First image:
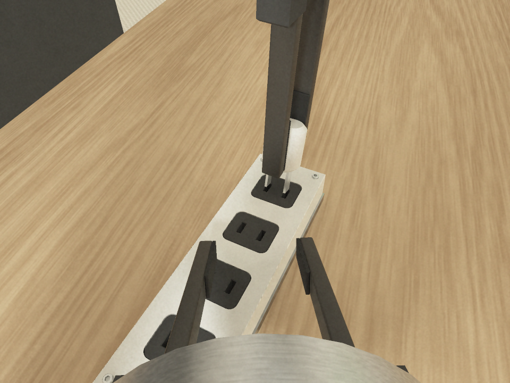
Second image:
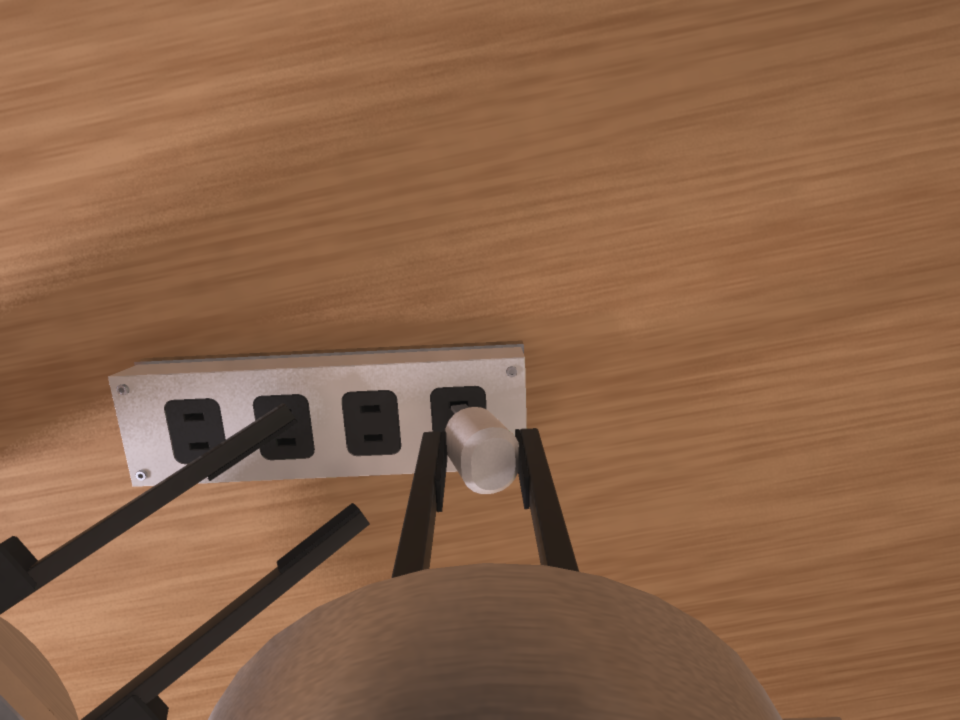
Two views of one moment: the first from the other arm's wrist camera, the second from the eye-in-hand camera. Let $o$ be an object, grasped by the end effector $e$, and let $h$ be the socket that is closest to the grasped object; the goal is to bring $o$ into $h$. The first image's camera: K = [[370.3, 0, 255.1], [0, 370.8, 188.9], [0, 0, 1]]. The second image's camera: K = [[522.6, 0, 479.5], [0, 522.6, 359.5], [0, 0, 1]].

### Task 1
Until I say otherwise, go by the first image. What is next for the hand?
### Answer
Tilt the object's back end 6° left and 16° to the near side, pivoting on its leading end. Then slide it straight in.
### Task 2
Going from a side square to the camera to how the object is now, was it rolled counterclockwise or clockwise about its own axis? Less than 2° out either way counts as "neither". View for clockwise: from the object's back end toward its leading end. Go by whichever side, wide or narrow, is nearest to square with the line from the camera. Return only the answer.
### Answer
clockwise
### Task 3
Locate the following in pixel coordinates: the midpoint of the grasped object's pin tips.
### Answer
(276, 188)
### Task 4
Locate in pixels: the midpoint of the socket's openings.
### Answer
(276, 190)
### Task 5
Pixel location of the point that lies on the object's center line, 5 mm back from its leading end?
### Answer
(277, 181)
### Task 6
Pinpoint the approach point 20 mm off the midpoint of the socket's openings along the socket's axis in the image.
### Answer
(277, 167)
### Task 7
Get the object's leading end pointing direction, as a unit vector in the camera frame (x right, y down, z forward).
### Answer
[-0.11, 0.85, 0.52]
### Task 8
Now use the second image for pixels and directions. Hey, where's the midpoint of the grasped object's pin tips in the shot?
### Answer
(458, 421)
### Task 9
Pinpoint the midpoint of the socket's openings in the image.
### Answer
(459, 419)
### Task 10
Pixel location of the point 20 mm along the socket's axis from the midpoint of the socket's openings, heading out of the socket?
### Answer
(457, 438)
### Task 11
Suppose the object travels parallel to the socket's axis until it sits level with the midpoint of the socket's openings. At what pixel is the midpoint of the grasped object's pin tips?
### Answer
(459, 419)
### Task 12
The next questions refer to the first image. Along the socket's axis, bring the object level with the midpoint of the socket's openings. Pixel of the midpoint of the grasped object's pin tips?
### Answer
(276, 190)
